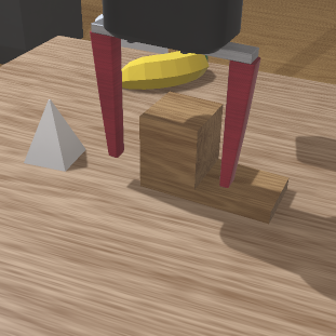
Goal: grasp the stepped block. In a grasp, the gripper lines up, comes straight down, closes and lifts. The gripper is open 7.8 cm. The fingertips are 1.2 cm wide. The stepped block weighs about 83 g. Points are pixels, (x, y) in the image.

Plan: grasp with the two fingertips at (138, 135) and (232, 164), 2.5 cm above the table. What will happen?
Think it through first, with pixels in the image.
Way in: clear.
The fingers overlap it by 3.2 cm from their tips.
Width at the pads: 4.2 cm
Once gripped, the pads press on it head-on.
Weight: about 83 g
Center of mass: (193, 153), 1.0 cm horizontally from the middle of where it's gripped
The pads can hold that.
Answer: It's held firmly, and lifts cleanly.
